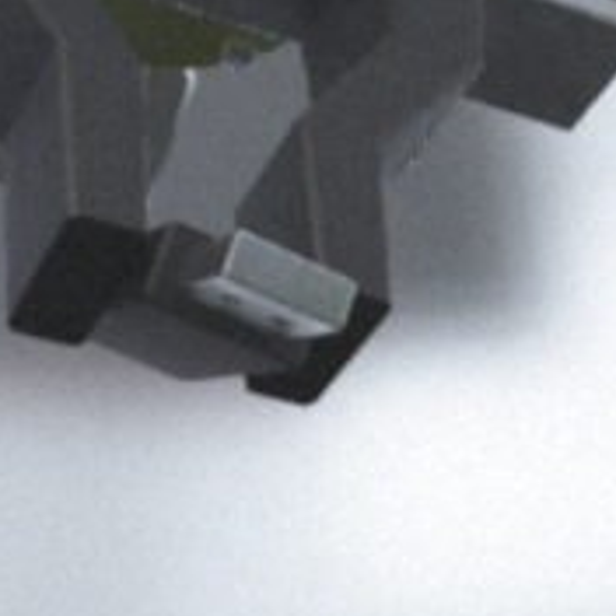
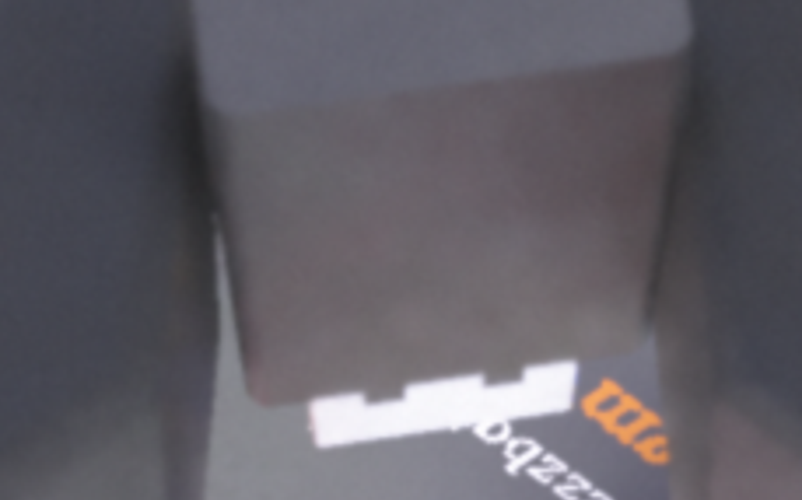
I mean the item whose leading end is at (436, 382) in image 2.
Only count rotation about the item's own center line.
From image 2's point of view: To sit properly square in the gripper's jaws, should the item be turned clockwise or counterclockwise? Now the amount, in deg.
9° clockwise

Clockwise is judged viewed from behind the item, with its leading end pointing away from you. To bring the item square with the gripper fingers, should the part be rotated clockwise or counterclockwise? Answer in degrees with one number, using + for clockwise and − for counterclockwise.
9

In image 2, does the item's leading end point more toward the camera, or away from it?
Away

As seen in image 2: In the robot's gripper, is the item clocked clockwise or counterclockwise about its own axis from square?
Counterclockwise
